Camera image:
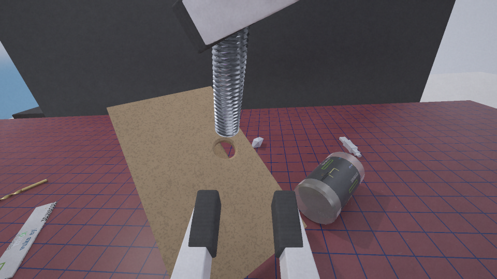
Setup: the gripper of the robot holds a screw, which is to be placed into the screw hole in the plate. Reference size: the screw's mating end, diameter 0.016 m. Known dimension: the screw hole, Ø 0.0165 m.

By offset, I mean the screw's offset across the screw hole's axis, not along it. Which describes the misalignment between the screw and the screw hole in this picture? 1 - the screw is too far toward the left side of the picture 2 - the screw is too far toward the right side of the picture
1
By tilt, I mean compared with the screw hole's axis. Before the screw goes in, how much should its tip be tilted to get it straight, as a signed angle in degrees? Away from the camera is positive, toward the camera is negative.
+3.5°
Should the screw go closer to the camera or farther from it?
Farther
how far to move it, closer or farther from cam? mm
farther, 1 mm
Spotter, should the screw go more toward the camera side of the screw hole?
No
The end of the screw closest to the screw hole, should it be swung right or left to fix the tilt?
It should be swung left.
